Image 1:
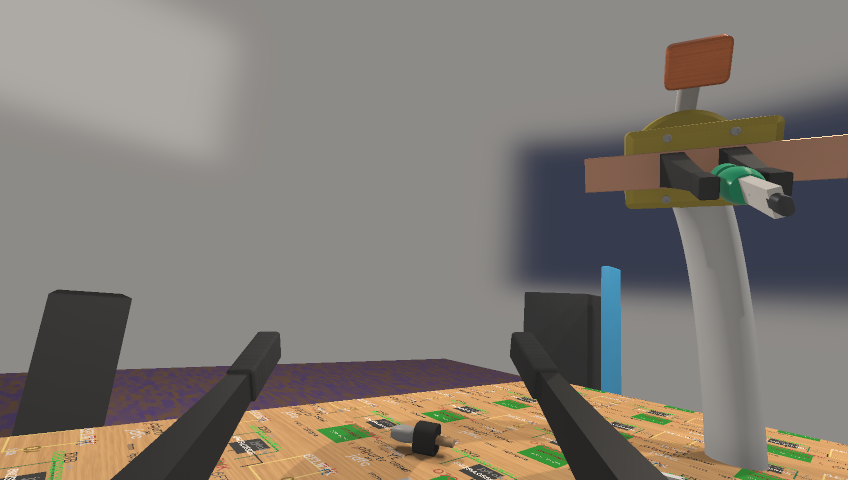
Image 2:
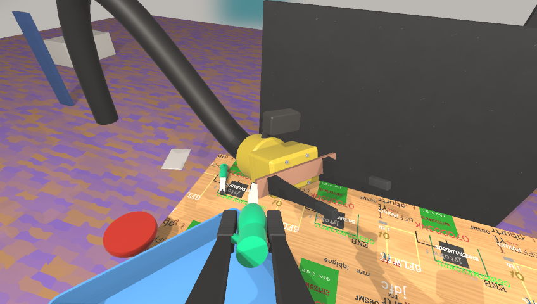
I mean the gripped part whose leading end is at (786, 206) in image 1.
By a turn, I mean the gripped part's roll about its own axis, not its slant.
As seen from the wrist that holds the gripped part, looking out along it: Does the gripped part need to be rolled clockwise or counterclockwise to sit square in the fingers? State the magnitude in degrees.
15° counterclockwise

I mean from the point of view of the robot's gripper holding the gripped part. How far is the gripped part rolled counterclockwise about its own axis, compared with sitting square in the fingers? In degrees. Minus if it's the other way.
-15

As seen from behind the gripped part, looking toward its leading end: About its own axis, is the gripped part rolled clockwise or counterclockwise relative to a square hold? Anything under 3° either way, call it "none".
clockwise
